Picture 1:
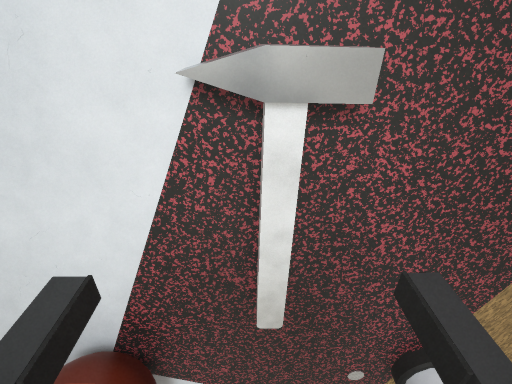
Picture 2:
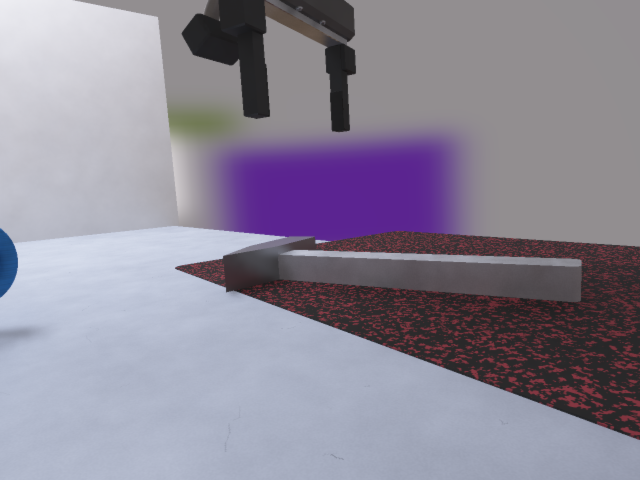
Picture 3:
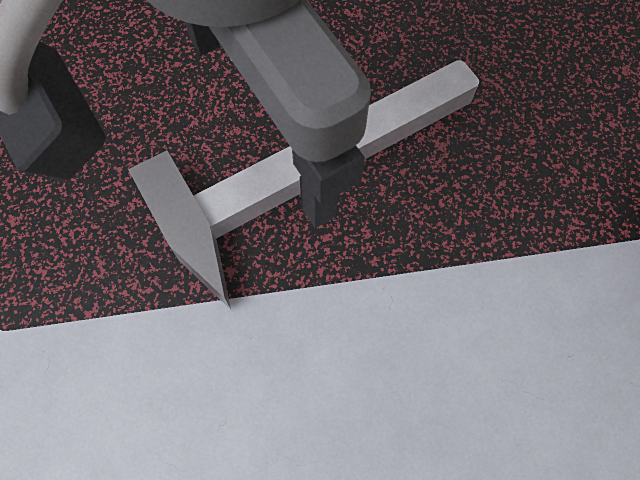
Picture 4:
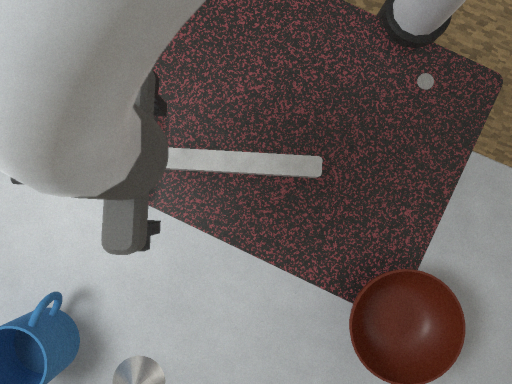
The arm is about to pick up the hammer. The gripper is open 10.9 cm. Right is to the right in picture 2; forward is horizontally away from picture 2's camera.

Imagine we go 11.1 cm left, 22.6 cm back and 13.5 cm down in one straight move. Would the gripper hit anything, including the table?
Yes
